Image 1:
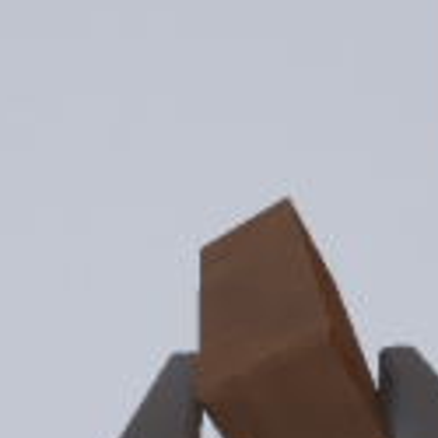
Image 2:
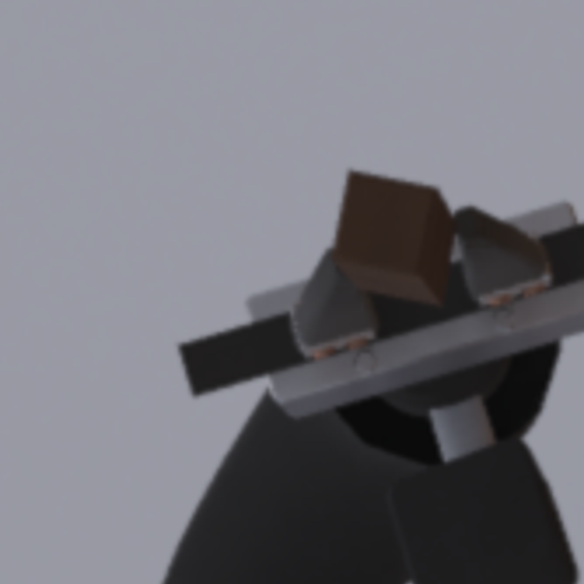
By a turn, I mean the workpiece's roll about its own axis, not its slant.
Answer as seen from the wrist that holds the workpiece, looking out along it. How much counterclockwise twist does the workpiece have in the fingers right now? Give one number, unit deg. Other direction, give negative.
28

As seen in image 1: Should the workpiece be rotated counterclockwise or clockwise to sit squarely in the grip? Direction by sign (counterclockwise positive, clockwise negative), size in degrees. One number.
-28

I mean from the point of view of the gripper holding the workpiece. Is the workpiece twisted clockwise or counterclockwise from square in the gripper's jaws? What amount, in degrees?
28° counterclockwise
